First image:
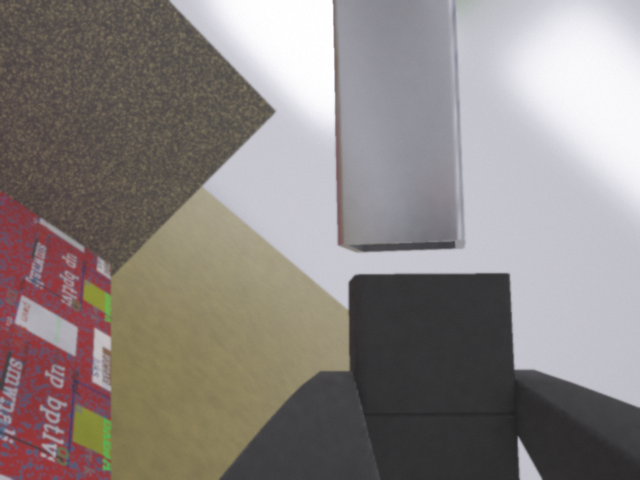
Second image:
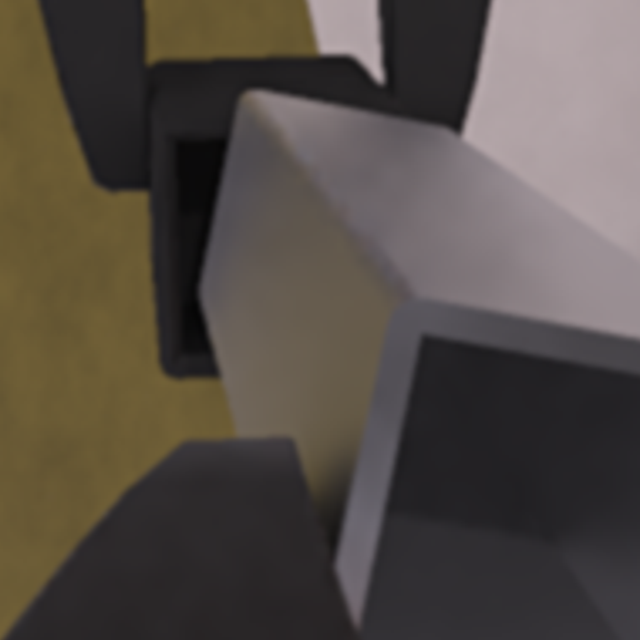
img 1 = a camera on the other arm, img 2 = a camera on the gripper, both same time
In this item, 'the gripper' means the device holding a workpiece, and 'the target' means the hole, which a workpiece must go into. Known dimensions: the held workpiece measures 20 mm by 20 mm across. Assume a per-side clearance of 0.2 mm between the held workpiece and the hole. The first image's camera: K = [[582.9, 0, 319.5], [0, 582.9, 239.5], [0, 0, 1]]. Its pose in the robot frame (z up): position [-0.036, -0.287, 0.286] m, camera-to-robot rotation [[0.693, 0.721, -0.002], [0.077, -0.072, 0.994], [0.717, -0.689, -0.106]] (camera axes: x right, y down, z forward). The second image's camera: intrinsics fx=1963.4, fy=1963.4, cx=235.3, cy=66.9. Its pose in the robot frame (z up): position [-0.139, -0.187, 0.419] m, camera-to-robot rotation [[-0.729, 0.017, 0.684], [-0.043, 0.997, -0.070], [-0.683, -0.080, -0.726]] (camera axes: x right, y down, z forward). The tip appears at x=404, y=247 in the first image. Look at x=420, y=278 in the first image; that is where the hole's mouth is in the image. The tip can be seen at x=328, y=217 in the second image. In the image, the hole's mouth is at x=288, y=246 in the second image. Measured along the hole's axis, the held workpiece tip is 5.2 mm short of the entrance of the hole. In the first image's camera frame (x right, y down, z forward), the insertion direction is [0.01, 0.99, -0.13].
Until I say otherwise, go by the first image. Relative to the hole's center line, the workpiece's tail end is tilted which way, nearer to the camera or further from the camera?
Nearer
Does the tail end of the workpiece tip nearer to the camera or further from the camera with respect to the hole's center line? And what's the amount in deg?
2° nearer
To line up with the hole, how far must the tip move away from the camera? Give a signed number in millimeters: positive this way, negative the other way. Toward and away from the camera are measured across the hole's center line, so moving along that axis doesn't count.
4.1
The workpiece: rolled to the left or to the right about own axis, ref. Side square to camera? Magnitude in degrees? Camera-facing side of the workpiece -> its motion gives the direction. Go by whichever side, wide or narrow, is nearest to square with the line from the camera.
5° left
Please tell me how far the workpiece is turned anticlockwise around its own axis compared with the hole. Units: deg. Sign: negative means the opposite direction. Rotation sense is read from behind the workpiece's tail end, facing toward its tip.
-13
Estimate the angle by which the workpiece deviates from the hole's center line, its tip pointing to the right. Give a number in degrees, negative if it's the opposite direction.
0
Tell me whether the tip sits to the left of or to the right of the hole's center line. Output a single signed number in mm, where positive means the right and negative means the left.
-2.6
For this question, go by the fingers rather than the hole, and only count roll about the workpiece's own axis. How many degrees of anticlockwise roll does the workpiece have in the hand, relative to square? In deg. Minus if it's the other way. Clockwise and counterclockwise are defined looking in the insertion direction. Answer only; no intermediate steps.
-13
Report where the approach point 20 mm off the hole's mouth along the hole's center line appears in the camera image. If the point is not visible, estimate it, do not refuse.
x=417, y=167
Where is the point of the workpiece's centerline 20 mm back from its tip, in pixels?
x=401, y=132
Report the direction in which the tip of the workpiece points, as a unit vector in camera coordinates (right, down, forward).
[0.02, 1.00, -0.09]
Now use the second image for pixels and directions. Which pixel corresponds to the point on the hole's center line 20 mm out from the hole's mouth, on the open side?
x=309, y=300
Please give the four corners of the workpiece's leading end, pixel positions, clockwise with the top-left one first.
x=241, y=87, x=459, y=130, x=413, y=346, x=196, y=305
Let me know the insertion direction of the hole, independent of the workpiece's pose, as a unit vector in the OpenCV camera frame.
[-0.06, -0.13, 0.99]
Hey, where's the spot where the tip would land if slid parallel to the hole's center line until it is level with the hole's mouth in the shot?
x=322, y=206
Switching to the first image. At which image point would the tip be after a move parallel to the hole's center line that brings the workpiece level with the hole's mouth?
x=405, y=277
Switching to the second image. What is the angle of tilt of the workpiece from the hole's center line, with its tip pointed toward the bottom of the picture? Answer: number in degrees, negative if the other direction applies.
2
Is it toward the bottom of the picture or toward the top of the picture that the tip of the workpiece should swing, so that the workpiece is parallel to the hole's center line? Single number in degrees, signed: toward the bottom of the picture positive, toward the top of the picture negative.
-2
